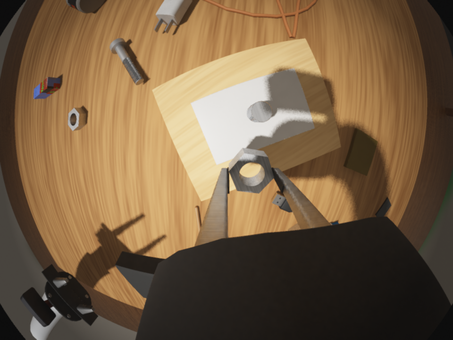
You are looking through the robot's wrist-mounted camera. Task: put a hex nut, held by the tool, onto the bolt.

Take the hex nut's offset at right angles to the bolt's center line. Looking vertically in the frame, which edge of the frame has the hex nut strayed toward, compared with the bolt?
The bottom edge
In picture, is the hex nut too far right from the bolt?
No
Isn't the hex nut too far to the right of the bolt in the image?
No
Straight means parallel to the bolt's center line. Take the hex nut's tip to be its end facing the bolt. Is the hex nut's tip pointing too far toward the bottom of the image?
No
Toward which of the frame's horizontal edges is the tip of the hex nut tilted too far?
Toward the top edge
